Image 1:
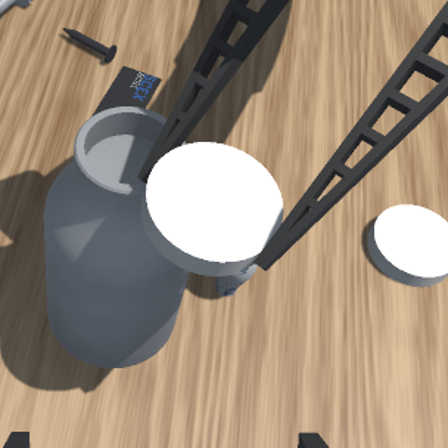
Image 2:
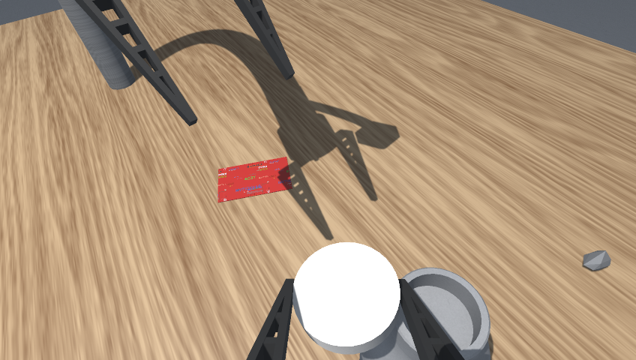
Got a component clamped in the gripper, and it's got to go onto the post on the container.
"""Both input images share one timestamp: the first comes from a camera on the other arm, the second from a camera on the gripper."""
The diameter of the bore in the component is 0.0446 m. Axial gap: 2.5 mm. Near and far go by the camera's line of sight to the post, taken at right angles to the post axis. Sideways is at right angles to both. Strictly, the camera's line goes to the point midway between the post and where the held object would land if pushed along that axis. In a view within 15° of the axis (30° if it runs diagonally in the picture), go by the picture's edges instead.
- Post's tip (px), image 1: (130, 147)
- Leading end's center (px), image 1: (207, 215)
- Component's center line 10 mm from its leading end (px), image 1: (214, 201)
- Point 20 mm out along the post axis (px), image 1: (134, 111)
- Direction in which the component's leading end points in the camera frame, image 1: [-0.11, 0.50, 0.86]
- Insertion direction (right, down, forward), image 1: [-0.04, 0.56, 0.83]
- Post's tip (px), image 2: (439, 310)
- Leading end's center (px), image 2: (347, 299)
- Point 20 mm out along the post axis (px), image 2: (449, 291)
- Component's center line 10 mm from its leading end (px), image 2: (345, 290)
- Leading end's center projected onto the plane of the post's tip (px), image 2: (347, 301)
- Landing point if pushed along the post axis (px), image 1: (206, 219)
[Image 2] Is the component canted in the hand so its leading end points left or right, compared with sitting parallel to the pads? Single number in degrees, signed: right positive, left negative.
8.8
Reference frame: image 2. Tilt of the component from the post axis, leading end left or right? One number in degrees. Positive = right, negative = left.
5.5
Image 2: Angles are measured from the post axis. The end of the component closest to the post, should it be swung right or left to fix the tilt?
It should be swung left.
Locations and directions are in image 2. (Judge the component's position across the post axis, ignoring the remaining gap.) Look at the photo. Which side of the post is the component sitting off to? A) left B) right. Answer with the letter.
A
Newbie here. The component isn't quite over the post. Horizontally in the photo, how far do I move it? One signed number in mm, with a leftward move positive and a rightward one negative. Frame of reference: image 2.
-41.1 mm
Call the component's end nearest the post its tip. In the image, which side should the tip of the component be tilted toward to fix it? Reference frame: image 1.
Right
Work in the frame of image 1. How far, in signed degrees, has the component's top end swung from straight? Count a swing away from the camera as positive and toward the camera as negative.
-3.4°
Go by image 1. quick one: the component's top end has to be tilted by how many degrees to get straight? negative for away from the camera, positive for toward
-3.4°
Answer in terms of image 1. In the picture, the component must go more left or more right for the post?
More left
